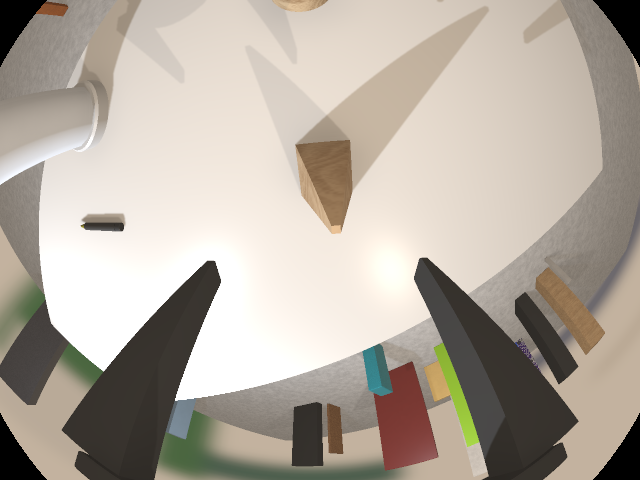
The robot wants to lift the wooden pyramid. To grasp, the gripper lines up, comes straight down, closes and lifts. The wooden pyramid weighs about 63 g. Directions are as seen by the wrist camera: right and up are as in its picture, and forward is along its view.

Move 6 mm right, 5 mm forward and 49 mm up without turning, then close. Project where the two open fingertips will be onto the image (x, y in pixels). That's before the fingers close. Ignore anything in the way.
[236, 169] and [421, 169]

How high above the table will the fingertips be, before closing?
97 mm

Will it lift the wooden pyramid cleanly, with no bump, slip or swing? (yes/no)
no
